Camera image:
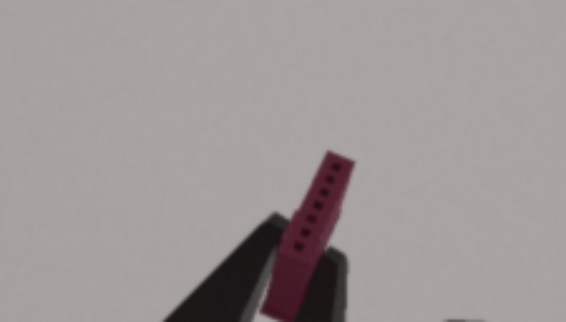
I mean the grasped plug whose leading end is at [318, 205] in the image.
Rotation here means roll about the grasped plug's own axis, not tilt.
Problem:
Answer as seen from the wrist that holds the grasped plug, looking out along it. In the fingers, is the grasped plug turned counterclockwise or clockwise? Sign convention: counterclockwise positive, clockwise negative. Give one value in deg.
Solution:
-11

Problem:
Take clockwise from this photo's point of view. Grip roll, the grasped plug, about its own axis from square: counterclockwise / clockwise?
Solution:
counterclockwise

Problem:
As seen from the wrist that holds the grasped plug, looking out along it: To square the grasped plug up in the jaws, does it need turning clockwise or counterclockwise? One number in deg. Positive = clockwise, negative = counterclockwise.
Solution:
-11

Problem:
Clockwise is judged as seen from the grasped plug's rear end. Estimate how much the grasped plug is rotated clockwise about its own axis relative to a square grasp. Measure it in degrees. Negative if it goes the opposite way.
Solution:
11
